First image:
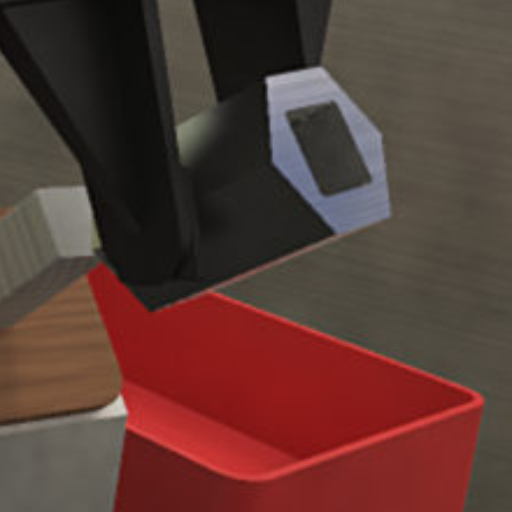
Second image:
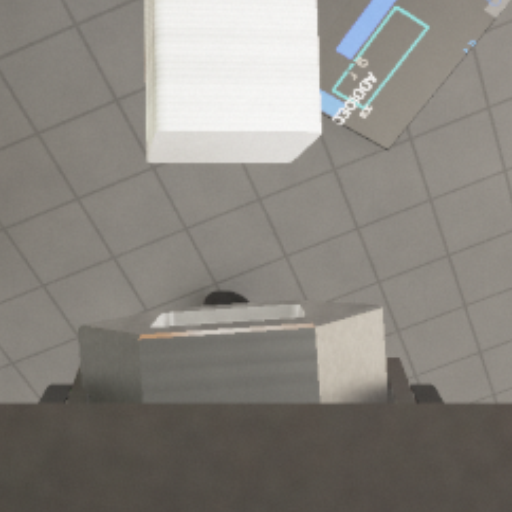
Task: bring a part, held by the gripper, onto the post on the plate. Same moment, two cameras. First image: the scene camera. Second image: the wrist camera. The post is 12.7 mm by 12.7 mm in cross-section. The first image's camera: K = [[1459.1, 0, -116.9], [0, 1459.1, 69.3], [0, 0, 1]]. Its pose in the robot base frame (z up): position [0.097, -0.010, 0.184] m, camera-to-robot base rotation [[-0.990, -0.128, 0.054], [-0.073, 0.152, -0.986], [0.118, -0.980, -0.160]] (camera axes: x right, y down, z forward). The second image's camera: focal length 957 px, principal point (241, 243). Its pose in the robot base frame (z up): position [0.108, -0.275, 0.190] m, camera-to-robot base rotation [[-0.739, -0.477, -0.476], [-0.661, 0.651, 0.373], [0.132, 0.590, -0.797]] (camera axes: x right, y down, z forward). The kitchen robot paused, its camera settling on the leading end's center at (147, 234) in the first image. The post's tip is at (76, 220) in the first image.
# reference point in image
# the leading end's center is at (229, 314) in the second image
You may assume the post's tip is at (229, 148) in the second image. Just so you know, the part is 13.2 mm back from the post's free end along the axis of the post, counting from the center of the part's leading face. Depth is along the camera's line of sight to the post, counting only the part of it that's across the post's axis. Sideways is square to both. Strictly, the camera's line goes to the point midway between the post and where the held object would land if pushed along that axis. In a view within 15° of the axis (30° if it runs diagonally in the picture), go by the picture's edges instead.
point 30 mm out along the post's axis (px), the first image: (188, 135)
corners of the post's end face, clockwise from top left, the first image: (35, 188), (92, 186), (118, 253), (60, 257)
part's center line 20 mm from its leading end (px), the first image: (238, 190)
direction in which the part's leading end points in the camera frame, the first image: [-0.55, 0.41, 0.73]
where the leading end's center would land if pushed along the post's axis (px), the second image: (225, 168)
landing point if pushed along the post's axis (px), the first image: (98, 268)

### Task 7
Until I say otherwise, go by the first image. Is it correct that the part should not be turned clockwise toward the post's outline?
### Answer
No

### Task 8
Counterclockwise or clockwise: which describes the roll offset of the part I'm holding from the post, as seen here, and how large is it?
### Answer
Counterclockwise, 10°.

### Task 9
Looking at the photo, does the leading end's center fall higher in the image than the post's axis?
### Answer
no

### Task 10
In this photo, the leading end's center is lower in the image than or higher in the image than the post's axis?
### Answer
lower

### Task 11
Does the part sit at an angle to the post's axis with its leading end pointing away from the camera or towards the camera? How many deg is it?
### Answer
0°

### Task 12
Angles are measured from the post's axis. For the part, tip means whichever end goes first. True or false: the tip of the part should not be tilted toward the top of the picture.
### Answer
True

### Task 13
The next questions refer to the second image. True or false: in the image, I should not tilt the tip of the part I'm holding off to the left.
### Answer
True

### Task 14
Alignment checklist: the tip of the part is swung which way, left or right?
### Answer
left
